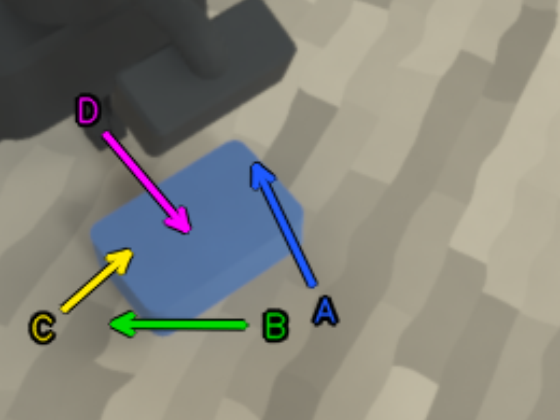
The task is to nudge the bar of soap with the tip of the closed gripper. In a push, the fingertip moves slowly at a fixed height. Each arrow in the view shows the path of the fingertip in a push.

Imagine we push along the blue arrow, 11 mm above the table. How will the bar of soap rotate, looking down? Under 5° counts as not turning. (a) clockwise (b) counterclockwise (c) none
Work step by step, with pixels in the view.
The push goes from (312, 284) to (256, 166).
In the view, it goes mostly up.
The center of mass is at (199, 236).
The push's line passes right of the center of mass.
Pushing up, right of the center of mass, turns it counterclockwise.
Answer: b
